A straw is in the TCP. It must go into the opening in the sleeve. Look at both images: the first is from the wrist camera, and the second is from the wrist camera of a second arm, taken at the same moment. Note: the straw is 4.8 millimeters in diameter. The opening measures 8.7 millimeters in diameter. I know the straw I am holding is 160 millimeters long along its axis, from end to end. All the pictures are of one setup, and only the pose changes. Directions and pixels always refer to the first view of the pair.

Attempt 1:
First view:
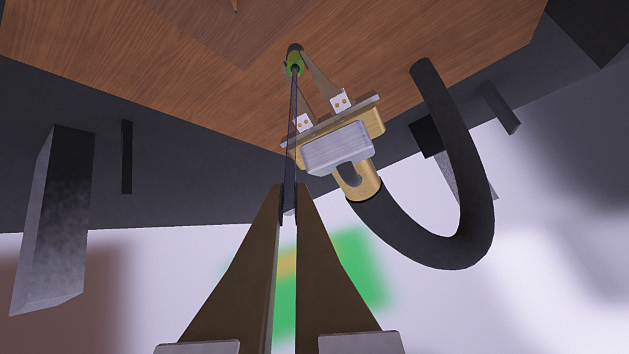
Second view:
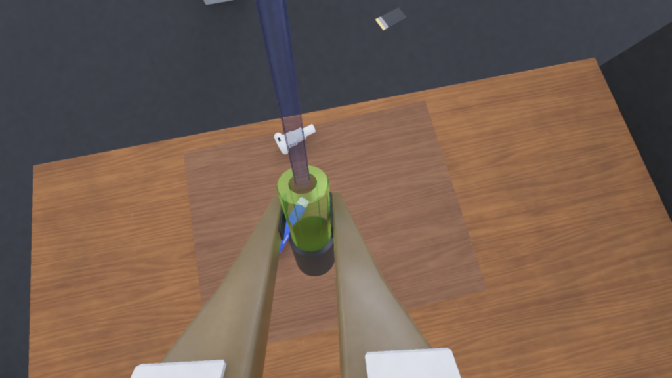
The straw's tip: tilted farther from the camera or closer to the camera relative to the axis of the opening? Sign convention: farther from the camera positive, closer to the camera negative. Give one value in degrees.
0

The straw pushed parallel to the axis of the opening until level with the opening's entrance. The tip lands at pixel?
(295, 68)

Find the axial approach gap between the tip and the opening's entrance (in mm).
0.1 mm

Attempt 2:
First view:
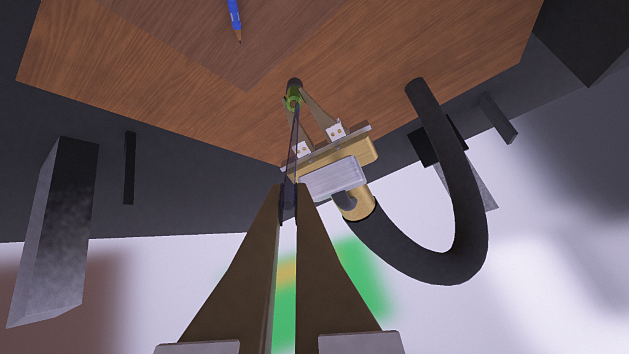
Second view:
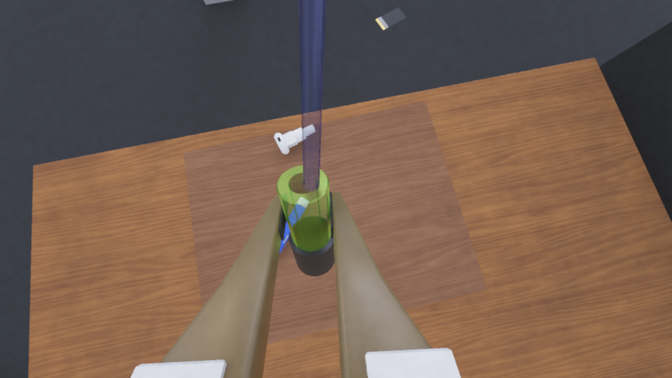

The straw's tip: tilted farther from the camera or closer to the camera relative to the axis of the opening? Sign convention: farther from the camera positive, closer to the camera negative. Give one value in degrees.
11

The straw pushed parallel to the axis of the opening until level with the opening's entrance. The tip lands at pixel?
(297, 104)

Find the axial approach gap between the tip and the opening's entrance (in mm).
0.9 mm

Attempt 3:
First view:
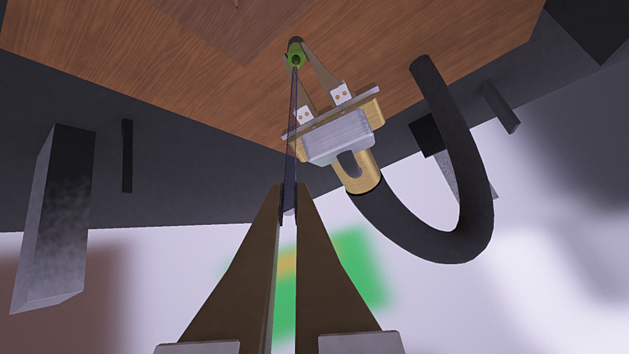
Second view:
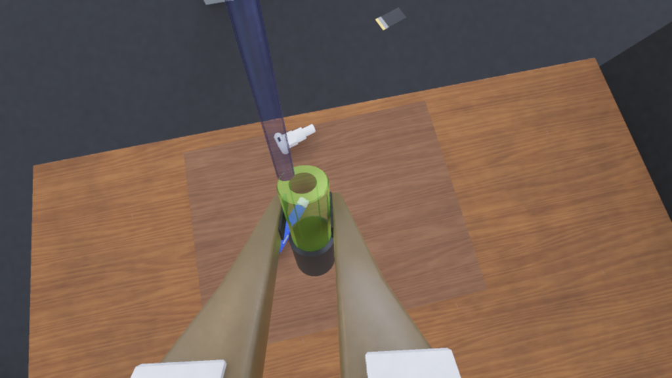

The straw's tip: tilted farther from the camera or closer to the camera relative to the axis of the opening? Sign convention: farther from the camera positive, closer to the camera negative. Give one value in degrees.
0

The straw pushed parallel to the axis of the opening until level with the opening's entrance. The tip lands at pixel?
(295, 66)

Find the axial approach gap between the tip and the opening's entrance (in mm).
8.0 mm

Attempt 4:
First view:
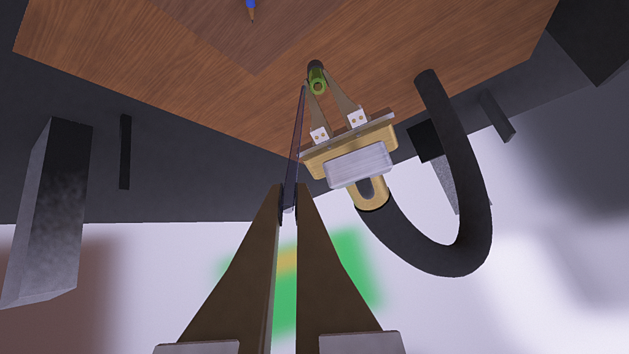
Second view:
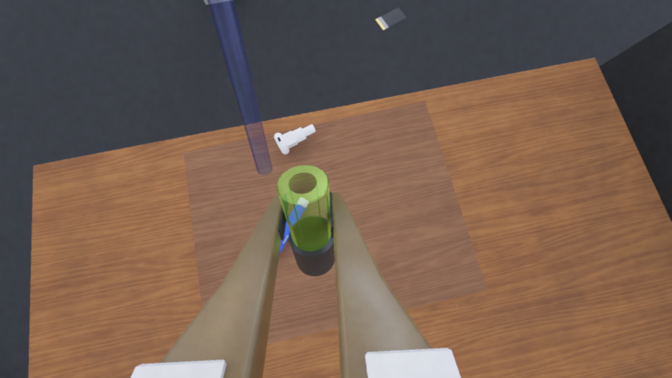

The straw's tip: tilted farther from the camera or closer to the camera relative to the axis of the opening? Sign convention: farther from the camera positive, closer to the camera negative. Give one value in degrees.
7

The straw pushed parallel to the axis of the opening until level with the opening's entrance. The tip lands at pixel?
(303, 87)

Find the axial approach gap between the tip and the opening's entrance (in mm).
0.4 mm

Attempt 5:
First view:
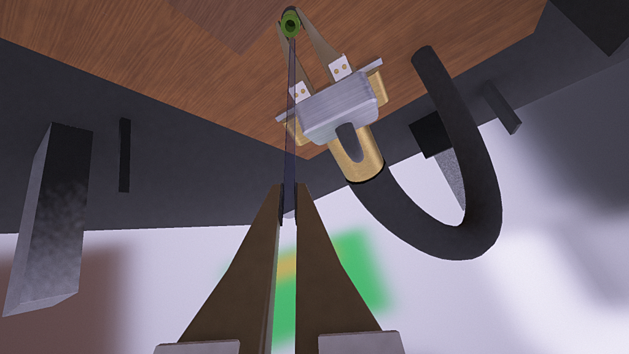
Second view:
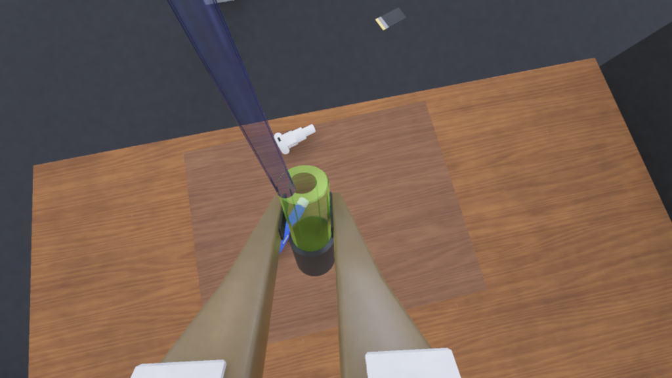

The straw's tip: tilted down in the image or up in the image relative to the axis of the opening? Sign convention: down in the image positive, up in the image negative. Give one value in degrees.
-9

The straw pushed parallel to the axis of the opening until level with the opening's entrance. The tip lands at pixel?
(292, 39)

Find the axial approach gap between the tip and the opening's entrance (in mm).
7.0 mm

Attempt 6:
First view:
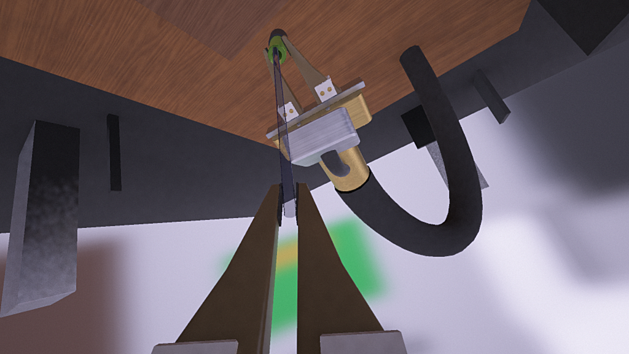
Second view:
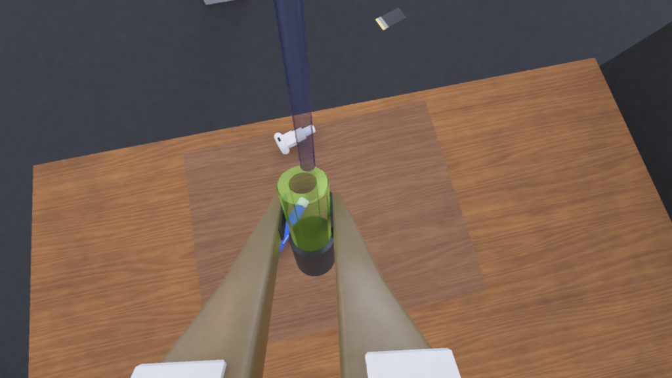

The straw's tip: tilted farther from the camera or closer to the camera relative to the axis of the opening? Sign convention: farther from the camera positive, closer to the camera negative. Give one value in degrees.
-3

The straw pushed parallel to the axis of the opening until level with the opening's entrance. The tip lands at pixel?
(275, 48)

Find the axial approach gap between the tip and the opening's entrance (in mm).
2.7 mm
